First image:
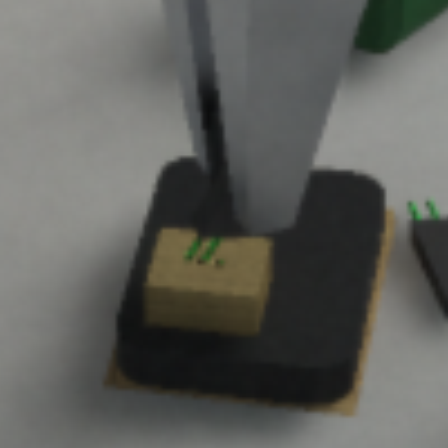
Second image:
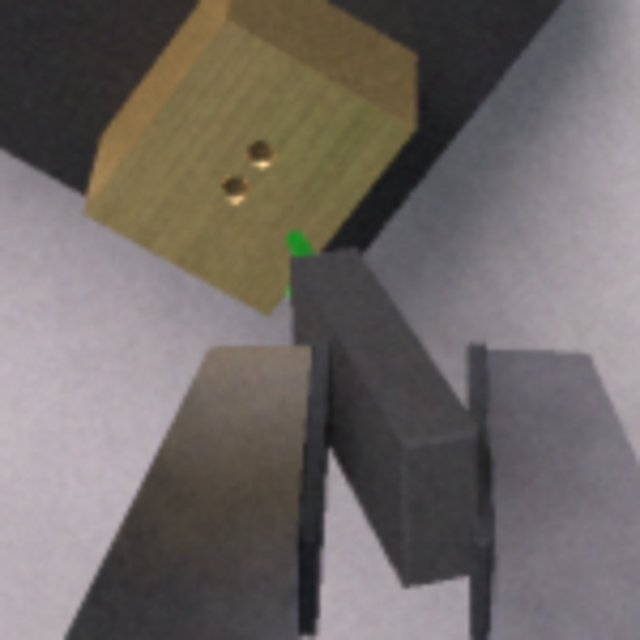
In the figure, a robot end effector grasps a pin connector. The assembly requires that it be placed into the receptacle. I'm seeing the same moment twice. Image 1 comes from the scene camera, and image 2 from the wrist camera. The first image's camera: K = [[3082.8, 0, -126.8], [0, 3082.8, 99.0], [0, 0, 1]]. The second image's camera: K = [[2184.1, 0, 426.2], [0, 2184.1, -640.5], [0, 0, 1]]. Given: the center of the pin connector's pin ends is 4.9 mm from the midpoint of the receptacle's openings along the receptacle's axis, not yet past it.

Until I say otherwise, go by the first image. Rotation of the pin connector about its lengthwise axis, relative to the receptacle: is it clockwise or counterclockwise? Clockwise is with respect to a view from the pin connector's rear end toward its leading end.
Counterclockwise
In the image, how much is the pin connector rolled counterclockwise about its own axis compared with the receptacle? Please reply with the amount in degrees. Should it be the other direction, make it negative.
+32.6
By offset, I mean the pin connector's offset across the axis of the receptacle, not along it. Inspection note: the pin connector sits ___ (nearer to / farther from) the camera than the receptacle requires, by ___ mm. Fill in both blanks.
Nearer to, 4.9 mm
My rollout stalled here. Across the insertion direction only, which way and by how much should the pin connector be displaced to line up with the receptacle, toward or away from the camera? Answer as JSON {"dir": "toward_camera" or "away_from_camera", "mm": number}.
{"dir": "away_from_camera", "mm": 4.9}
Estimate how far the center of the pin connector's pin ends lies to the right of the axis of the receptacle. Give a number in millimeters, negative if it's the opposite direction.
-2.0
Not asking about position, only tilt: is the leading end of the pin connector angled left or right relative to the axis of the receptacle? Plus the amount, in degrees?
Left, 22.0 degrees
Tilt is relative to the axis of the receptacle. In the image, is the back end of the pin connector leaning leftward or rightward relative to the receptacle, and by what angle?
Rightward, 22.0°
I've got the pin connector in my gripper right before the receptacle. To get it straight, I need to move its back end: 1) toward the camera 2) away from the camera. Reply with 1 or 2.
2
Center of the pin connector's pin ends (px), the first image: [196, 258]
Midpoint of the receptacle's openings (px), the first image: [208, 261]
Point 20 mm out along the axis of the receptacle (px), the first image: [208, 170]
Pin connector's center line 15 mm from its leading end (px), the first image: [230, 204]
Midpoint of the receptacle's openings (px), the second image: [247, 171]
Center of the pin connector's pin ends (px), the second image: [295, 264]
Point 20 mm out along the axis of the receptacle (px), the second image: [219, 376]
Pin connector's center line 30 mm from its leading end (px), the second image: [419, 471]
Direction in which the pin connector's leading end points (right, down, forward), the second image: [-0.29, 0.01, 0.96]
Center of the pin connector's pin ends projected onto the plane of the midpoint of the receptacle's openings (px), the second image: [300, 218]
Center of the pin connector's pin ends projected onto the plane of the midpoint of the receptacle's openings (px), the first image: [197, 280]
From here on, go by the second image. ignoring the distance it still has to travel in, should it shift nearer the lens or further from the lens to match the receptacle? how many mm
nearer the lens, 3.4 mm
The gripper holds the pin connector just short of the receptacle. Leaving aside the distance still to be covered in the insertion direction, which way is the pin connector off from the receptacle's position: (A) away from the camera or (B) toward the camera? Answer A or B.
A
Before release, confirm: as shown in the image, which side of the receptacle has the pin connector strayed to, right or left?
Right
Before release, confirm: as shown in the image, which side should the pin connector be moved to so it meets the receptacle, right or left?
Left
